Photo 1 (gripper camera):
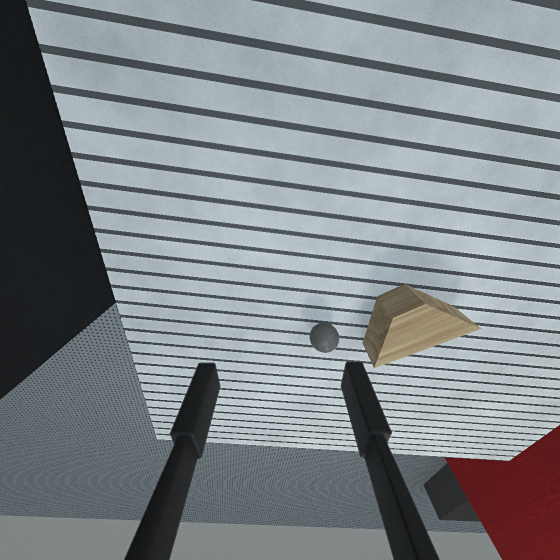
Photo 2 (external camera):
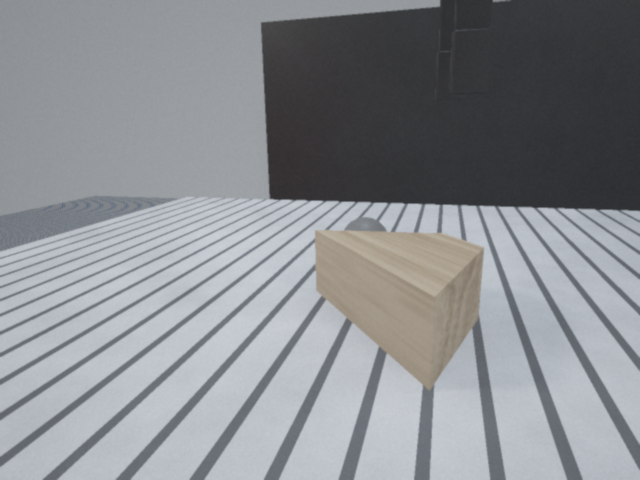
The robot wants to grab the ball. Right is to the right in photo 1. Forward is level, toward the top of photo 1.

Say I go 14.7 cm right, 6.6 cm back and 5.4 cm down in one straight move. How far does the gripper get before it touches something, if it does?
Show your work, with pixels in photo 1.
Path of the gripper's tip: [280, 374] to [441, 369]
Height above the table: 10.1 cm to 4.7 cm
Nothing is in the way.
Answer: All the way
